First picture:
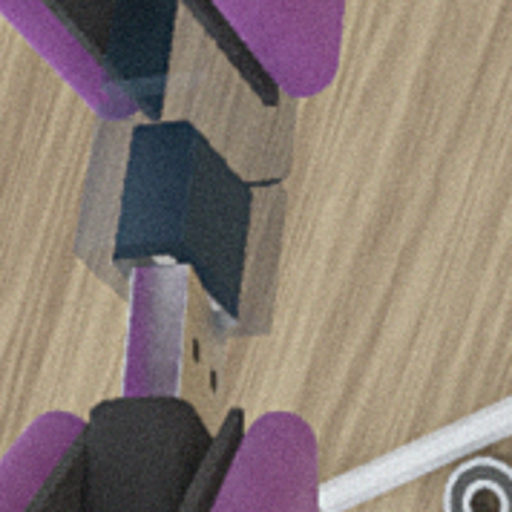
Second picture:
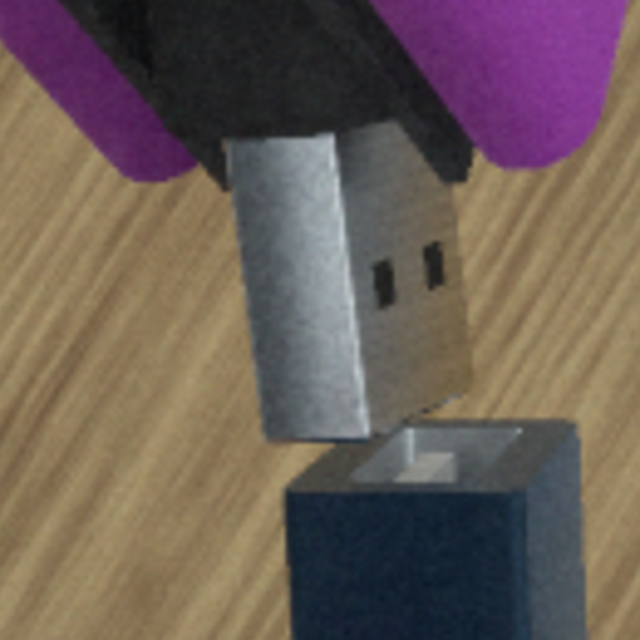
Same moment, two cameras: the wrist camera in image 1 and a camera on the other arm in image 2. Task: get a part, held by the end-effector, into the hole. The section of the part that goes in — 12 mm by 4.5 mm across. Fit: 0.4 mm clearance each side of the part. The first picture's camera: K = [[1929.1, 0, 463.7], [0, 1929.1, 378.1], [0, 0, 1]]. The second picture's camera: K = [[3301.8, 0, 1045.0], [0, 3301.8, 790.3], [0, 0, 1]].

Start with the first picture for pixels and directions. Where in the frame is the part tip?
(181, 299)
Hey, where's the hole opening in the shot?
(176, 294)
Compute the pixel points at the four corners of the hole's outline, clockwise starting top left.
(107, 261), (169, 255), (240, 325), (181, 330)
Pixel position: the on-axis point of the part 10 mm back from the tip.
(171, 418)
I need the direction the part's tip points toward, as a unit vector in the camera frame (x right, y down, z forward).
[0.01, -0.91, 0.42]
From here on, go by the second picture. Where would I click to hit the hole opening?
(438, 453)
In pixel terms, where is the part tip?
(373, 417)
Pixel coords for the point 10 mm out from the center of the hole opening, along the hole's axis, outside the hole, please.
(426, 210)
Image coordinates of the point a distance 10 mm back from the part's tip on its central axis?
(343, 167)
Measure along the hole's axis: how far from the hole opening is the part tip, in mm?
2 mm
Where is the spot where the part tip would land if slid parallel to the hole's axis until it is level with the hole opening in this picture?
(376, 464)
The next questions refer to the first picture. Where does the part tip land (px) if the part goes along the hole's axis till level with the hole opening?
(184, 277)
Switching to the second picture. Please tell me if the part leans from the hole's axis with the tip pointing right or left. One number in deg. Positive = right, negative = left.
4
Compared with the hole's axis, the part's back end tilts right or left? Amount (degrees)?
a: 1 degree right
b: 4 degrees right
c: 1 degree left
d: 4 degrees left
d
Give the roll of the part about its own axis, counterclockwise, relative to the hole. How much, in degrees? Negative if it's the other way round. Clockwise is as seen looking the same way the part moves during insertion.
-11
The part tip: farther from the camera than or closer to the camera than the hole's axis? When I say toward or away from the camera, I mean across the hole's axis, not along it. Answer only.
Closer
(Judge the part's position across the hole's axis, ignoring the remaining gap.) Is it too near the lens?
Yes
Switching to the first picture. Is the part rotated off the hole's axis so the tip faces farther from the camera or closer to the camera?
Farther
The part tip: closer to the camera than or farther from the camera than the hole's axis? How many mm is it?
3 mm closer
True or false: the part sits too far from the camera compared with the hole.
False
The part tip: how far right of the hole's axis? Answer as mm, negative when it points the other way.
0
